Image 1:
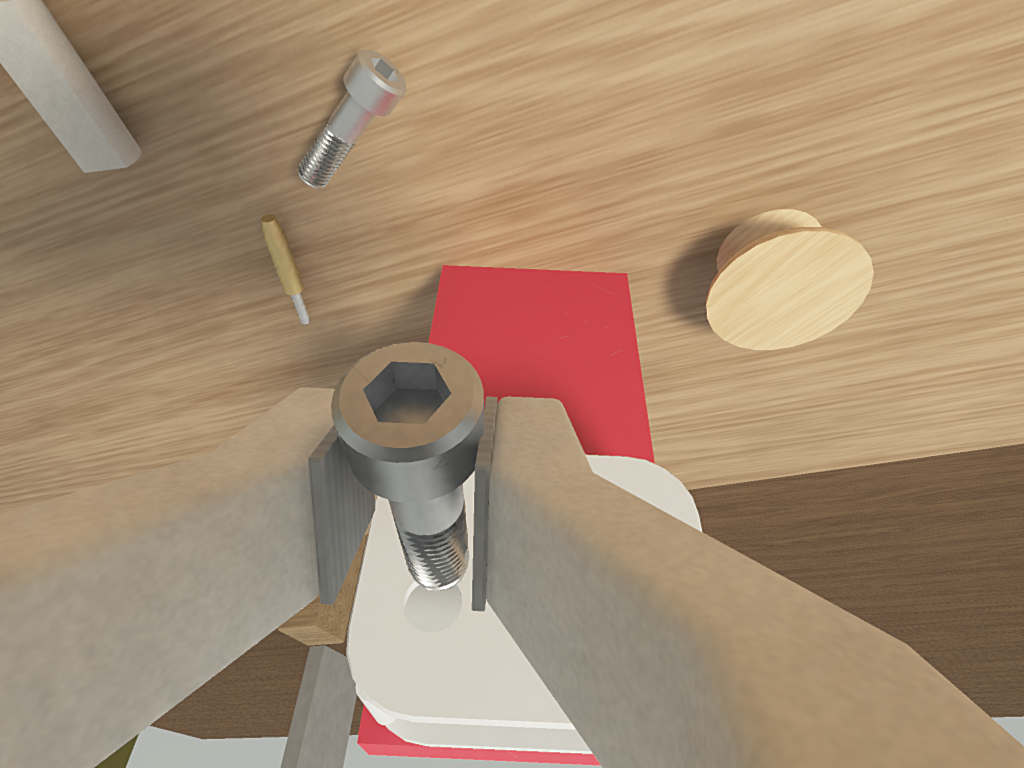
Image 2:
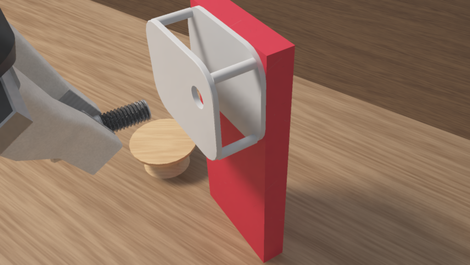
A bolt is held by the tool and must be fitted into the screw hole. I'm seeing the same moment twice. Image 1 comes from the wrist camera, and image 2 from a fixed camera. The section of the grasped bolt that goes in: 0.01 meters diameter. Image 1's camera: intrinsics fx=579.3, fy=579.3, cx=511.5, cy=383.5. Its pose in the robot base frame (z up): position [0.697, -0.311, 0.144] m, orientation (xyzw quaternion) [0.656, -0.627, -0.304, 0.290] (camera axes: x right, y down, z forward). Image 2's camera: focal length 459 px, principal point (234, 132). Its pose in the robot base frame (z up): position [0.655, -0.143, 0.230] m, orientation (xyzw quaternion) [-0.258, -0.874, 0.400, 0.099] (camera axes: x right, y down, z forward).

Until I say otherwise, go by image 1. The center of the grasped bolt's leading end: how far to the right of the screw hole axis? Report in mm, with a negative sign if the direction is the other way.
2.3

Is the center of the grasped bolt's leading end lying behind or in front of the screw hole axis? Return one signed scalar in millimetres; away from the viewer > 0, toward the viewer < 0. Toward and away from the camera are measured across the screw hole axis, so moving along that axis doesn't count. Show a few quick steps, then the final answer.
Image 1: tip at (438, 561), screw hole at (432, 602)
Image 2: tip at (147, 109), screw hole at (197, 97)
Let g be the gap along the axis, d the offset away from image 1's camera, and s the offset to the right in image 1
s ≈ 2.3 mm
In image 1 it looks 5.8 mm out along the axis: 0.35 g + 0.94 d - 0.03 s = 5.8
In image 2 it looks 22.5 mm out along the axis: 0.94 g + 0.13 d + 0.31 s = 22.5
Solving: g = 23.5 mm, d = -2.5 mm
Answer: -2.5

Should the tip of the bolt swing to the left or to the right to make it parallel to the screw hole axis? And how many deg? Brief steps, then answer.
Tip at (438, 561)
30 mm back along its center line: (420, 465)
If it were straight, that would be at (421, 459)
The difference has a component of 2.0 px to the left
At about 8.38 px/mm, that's 2.0 / 8.38 = 0.2 mm
Its rear end leans asin(0.2 / 30) = 0° that way
Answer: 0°

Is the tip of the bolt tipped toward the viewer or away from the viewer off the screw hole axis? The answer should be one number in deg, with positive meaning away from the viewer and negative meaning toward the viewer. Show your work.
If it were straight, the bolt would be seen about 24° from end-on
It's seen about 22° from end-on
Its rear end leans 24 - 22 = 2° toward the viewer, so its tip points away from the viewer
Answer: 2
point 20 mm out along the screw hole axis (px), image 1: (423, 559)
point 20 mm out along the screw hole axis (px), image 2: (157, 112)
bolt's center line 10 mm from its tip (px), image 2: (125, 116)
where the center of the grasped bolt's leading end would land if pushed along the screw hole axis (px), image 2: (193, 91)
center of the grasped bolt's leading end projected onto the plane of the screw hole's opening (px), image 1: (447, 611)
